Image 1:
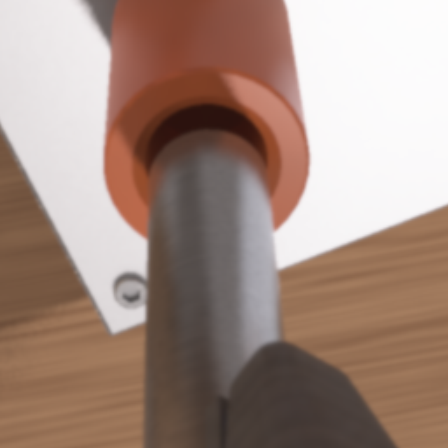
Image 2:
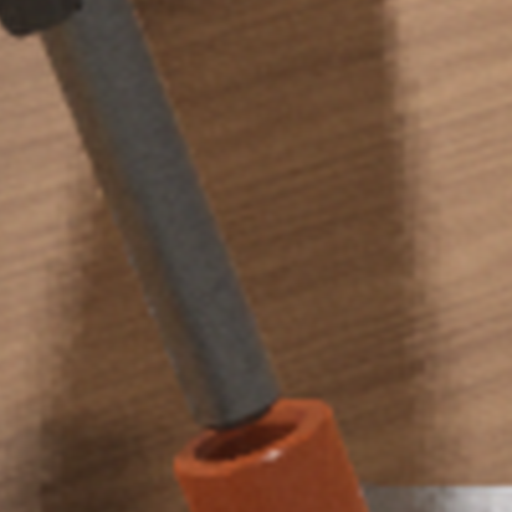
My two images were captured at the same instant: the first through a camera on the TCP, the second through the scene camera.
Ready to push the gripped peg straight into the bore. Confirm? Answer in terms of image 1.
Yes. It's lined up and straight, so slide it straight in.
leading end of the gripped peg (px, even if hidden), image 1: [207, 177]
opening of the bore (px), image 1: [206, 166]
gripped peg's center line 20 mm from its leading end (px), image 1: [212, 276]
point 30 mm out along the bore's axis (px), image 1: [212, 318]
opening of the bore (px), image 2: [249, 435]
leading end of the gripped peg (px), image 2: [243, 416]
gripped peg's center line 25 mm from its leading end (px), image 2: [169, 228]
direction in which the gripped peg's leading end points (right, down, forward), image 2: [0.36, 0.87, 0.34]
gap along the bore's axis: 2 mm
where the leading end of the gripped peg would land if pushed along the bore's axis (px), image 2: [250, 434]
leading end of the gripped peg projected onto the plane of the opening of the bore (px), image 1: [207, 166]
